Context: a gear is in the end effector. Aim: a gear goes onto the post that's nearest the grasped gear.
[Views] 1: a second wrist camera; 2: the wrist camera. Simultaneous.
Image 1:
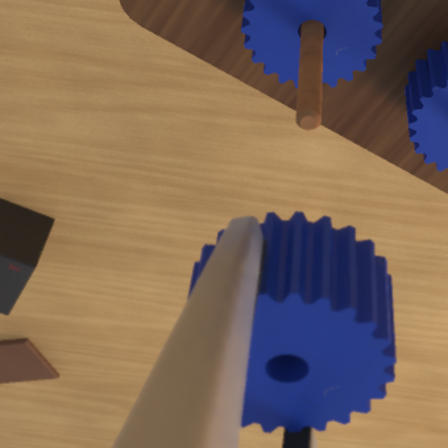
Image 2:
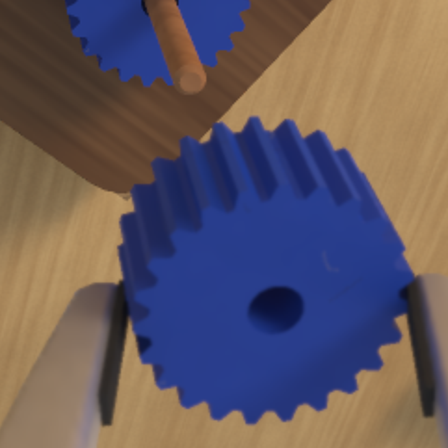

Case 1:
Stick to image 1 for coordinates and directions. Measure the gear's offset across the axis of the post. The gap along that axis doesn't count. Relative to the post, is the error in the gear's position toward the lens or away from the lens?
Away from the lens

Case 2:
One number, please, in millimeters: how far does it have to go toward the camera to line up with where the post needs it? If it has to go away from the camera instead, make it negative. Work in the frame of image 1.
+0.8 mm

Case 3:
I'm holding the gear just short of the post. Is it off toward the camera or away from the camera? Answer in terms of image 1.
It's off away from the camera.

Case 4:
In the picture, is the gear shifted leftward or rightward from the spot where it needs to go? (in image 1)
It's shifted leftward.

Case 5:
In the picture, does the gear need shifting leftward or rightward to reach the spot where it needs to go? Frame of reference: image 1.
It needs shifting rightward.

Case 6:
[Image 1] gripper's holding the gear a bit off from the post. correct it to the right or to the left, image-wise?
to the right
